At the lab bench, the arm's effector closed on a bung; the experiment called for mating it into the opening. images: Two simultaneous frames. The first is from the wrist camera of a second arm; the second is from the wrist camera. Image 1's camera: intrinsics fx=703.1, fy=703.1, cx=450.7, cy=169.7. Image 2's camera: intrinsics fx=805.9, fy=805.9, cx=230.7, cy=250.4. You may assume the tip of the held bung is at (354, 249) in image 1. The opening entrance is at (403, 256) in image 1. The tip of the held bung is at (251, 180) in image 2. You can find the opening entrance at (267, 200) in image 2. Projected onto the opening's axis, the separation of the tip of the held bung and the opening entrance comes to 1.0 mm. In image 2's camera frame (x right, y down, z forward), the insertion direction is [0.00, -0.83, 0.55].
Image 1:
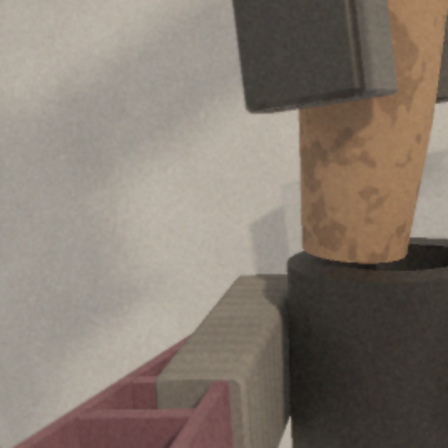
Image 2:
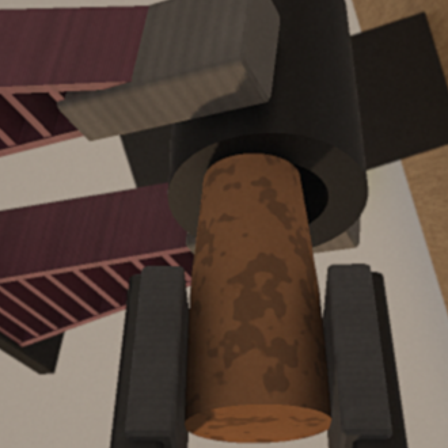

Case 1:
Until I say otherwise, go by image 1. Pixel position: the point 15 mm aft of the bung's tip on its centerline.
(364, 143)

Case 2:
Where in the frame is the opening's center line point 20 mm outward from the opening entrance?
(401, 113)

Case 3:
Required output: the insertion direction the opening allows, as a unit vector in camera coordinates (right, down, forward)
[0.01, 1.00, 0.07]

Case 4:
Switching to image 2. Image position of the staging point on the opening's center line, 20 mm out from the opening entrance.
(271, 309)

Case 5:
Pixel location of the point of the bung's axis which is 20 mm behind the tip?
(254, 301)

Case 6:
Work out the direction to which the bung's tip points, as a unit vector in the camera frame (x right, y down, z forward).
[-0.01, -0.89, 0.45]

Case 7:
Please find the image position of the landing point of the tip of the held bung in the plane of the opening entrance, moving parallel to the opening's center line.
(251, 175)

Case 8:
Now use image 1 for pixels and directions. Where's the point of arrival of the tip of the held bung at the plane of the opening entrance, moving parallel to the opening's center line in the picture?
(354, 256)

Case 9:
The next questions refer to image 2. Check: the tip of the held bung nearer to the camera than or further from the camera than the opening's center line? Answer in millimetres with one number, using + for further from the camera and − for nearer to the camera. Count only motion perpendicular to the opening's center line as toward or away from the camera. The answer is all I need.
-6

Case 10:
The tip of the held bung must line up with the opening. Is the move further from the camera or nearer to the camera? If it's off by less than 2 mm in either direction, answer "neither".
further

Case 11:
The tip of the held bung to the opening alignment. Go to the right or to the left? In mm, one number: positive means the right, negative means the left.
2

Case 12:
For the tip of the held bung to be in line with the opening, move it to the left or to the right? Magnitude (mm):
2 mm right

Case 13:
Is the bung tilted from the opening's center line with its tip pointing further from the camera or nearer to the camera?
nearer
